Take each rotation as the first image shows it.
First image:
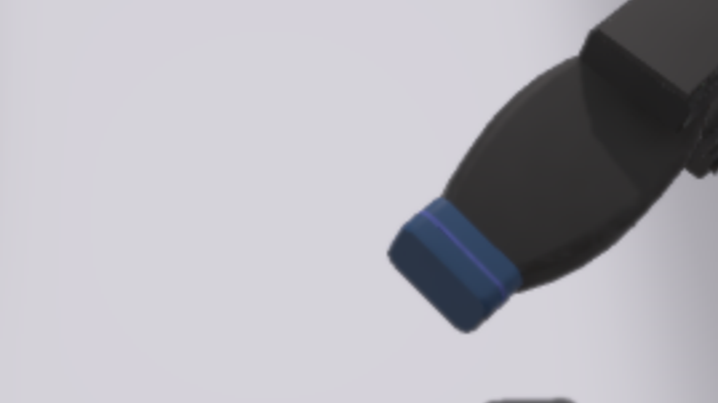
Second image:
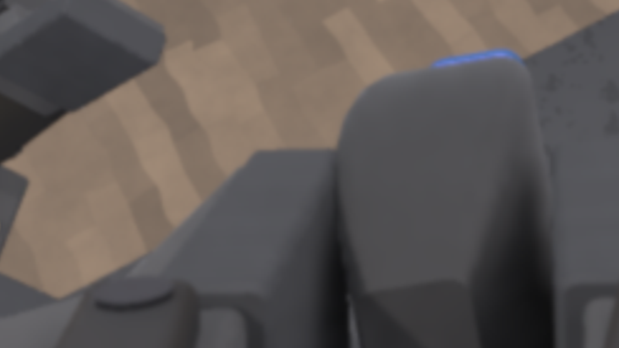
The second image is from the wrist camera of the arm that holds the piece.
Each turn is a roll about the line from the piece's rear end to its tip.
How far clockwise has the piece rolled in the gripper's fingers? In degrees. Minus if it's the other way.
+9
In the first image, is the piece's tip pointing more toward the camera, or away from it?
toward
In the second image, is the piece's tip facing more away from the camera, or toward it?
away
